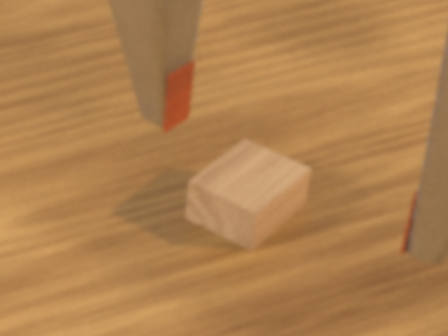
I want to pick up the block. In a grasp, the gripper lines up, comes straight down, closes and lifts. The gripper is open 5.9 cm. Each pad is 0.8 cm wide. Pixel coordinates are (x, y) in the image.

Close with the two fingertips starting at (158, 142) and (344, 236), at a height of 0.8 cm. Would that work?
Yes.
